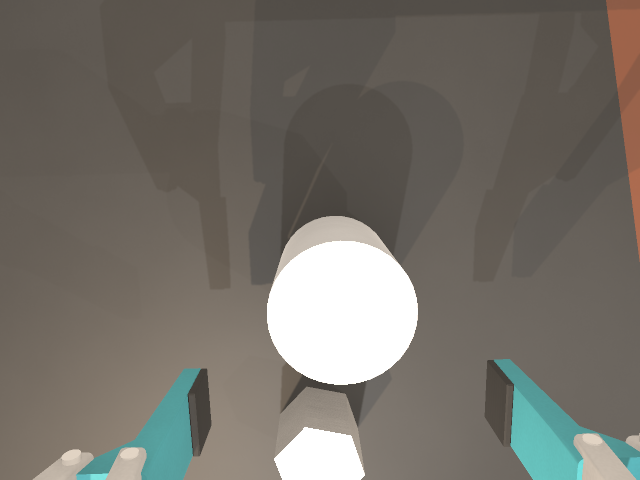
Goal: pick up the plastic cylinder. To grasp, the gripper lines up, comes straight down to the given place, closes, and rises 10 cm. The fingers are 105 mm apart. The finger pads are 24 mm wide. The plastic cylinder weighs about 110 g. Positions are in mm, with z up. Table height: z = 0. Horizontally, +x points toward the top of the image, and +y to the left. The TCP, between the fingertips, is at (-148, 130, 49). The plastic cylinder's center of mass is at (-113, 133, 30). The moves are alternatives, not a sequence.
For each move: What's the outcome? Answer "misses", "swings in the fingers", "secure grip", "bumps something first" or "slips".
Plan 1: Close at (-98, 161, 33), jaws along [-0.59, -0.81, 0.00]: bumps something first
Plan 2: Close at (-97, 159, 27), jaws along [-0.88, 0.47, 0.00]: slips
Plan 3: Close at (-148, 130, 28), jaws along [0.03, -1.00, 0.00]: slips
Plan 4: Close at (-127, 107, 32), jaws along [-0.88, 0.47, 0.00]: bumps something first
